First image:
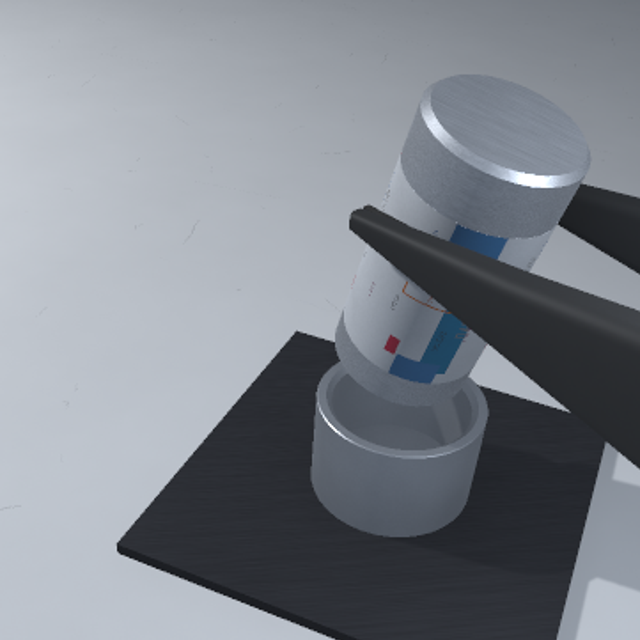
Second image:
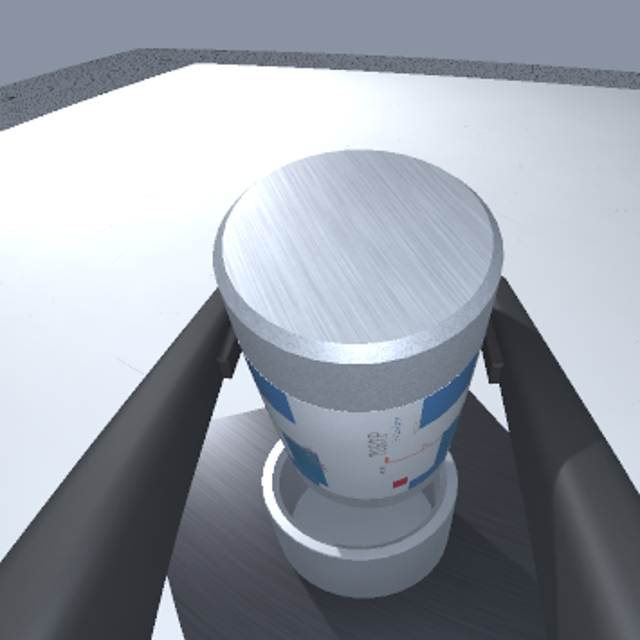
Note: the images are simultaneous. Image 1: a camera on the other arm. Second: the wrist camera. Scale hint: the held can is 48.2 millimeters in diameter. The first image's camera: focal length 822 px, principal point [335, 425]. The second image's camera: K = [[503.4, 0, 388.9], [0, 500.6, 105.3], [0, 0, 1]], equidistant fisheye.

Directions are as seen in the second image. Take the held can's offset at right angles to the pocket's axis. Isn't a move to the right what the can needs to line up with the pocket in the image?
No
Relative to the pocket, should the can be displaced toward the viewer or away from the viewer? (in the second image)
Toward the viewer
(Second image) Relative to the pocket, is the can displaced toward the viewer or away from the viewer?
Away from the viewer
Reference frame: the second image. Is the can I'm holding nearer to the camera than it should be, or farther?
It's farther than it should be.
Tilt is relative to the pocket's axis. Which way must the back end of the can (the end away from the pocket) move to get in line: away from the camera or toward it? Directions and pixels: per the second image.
Away from the camera
